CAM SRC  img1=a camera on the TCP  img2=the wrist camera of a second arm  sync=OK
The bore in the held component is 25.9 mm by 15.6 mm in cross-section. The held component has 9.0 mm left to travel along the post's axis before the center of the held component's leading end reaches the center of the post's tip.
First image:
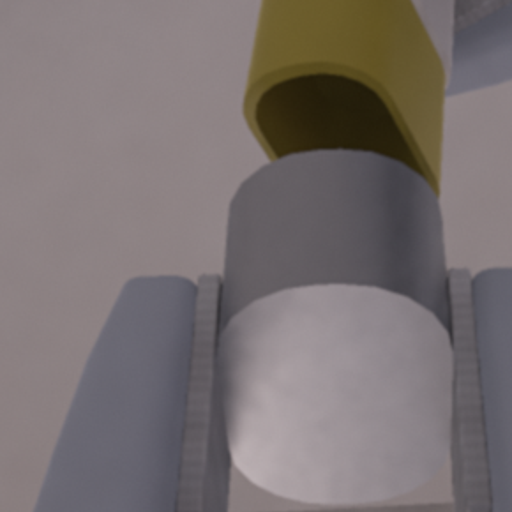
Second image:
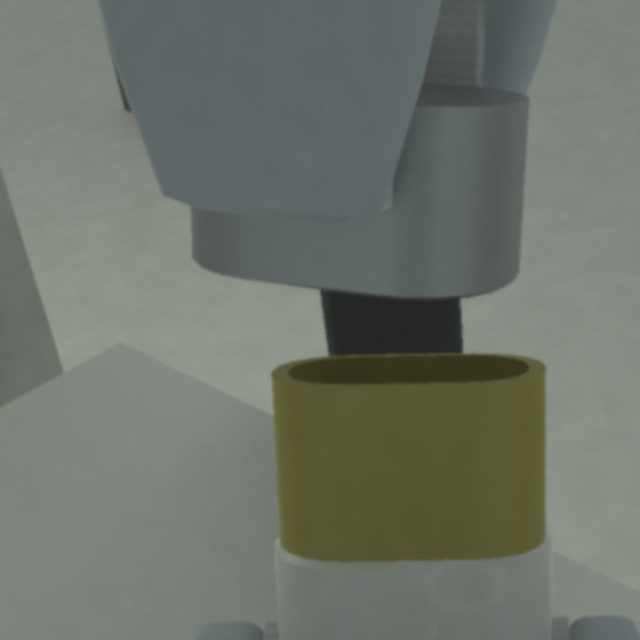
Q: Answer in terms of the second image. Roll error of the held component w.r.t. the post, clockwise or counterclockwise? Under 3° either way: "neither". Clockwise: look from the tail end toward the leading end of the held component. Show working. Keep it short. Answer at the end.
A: Across its leading end, its midline runs from (210, 247) to (511, 285)
Matched to the post, that would run from (190, 259) to (519, 271)
So it's rolled about 20° clockwise
=> clockwise
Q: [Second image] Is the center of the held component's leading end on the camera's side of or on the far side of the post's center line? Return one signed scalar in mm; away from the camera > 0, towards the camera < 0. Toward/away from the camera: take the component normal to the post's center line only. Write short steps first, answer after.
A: The second image: leading end at (354, 265), post at (408, 368)
The first image: leading end at (337, 265), post at (343, 153)
Let g be the gap along the axis, d the offset away from the second image's camera, and s the offset to the right in the second image
s ≈ -4.5 mm
In the second image it looks 9.2 mm out along the axis: 0.98 g + 0.2 d = 9.2
In the first image it looks 0.5 mm across the axis (right is positive): -0.87 d - 0.49 s = 0.5
Solving: g = 9.0 mm, d = 2.0 mm
=> 2.0
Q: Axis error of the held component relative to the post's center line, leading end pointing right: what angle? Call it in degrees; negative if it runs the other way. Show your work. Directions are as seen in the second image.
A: Leading end at (354, 265)
10 mm back along its center line: (356, 151)
If it were straight, that would be at (350, 149)
The difference has a component of 5.8 px right
At about 11.66 px/mm, that's 5.8 / 11.66 = 0.5 mm
Its tail end leans asin(0.5 / 10) = 3° that way, so its leading end points left
=> -3
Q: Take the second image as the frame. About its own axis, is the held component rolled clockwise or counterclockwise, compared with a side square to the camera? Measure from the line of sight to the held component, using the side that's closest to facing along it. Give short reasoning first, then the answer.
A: Across its leading end, its midline runs from (210, 247) to (511, 285)
Square to the camera, that would run from (188, 262) to (518, 269)
So it's rolled about 24° clockwise
=> clockwise
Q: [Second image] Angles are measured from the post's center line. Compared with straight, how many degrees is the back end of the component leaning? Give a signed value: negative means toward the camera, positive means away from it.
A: -7°
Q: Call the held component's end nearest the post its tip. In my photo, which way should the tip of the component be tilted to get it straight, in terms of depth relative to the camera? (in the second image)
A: Toward the camera
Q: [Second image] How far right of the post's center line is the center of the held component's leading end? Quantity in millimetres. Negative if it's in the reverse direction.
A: -4.5
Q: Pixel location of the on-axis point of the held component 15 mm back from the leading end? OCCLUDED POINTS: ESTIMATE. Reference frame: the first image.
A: (337, 401)
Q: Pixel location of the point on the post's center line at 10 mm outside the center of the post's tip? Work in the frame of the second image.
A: (406, 255)
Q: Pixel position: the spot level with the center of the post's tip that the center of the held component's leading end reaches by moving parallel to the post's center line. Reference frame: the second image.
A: (358, 365)
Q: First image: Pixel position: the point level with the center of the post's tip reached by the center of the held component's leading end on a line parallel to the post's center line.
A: (345, 188)
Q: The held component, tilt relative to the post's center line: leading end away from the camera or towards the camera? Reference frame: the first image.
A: away
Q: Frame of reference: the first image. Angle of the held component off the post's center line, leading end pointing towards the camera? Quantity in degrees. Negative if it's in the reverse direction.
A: -6
